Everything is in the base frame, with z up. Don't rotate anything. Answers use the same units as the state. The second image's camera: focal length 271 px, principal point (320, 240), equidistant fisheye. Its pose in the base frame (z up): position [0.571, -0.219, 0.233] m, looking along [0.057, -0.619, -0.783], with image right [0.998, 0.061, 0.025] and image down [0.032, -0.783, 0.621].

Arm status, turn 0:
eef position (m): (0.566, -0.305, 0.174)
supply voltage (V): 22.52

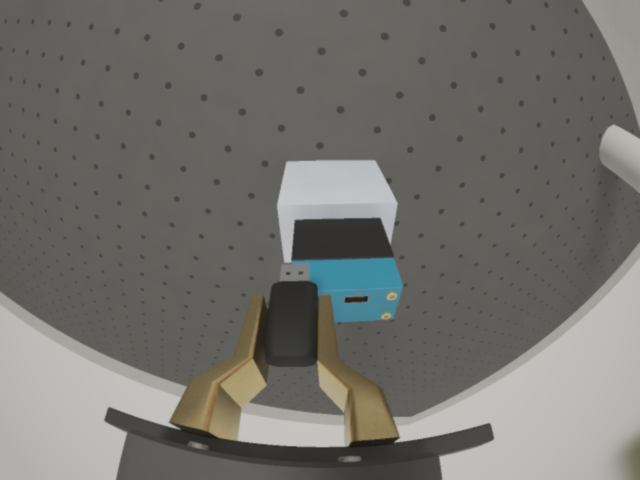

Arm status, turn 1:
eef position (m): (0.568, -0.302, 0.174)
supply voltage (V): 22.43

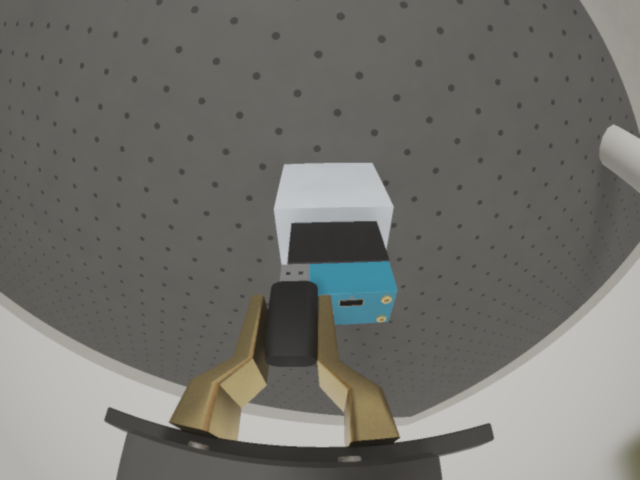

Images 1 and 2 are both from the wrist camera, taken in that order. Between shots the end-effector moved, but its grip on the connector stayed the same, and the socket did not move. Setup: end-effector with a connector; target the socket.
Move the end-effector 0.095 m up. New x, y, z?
(0.568, -0.302, 0.269)
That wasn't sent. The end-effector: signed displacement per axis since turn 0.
(0.002, 0.003, 0.000)
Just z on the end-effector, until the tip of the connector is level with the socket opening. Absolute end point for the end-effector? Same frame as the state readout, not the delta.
(0.568, -0.302, 0.169)
